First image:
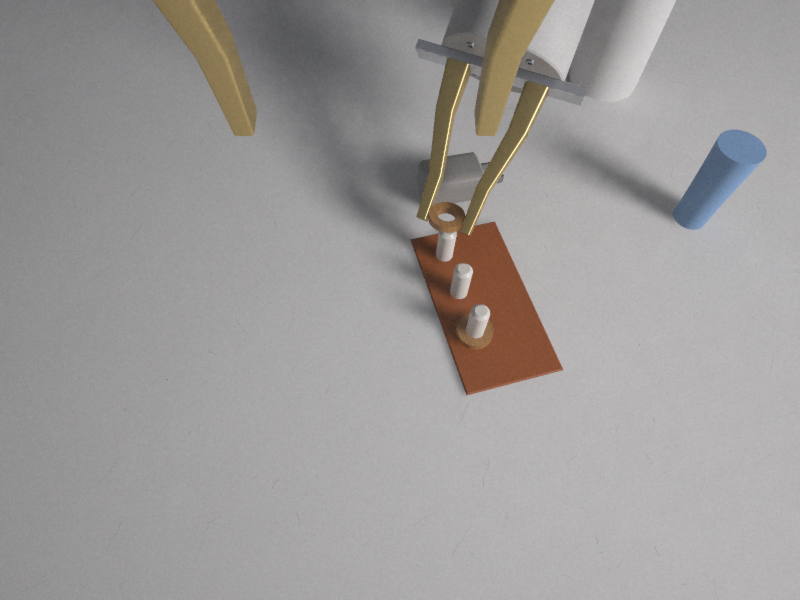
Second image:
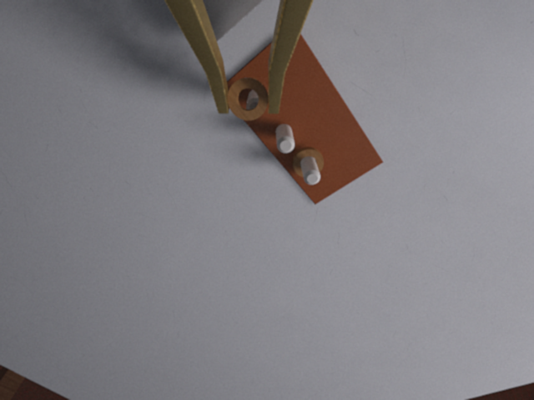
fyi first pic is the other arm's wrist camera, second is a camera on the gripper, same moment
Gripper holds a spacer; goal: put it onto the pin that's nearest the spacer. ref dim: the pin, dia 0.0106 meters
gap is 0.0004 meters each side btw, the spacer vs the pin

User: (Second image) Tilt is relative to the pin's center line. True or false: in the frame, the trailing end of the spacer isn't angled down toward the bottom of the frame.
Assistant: True
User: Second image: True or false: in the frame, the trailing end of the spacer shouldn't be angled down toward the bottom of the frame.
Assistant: False
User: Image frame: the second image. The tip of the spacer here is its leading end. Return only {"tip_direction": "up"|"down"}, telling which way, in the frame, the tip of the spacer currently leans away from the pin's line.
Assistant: {"tip_direction": "down"}
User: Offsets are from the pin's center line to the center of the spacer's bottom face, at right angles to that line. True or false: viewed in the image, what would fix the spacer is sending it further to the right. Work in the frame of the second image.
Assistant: True
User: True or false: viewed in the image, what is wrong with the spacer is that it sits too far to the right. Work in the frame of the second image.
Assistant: False
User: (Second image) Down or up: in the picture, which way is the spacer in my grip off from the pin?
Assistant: up
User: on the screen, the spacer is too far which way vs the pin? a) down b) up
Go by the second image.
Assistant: b
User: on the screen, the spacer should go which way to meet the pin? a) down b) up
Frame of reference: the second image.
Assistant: a
